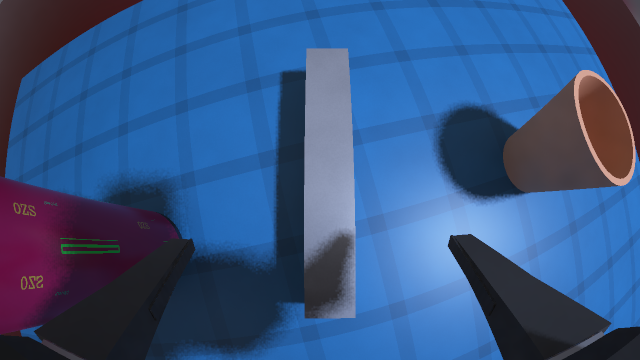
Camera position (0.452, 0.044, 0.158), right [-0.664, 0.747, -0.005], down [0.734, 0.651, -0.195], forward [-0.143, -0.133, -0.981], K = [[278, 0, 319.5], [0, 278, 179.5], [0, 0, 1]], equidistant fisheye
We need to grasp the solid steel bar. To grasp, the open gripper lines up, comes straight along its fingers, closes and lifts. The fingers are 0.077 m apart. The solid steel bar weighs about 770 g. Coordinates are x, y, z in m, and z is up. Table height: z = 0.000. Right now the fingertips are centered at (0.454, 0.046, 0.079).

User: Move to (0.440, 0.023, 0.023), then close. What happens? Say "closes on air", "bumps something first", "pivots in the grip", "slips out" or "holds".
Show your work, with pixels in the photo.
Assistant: Open fingertips: (229, 189) and (381, 187)
Their height above the table: 0.023 m
Way in: clear.
The fingers overlap it by 0.009 m from their tips.
Width at the pads: 0.024 m
Once gripped, the pads press on it head-on.
Weight: about 770 g
Center of mass: (328, 175)
The pads can hold that.
Answer: holds

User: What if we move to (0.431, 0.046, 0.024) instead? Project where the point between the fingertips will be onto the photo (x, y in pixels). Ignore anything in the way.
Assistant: (352, 206)
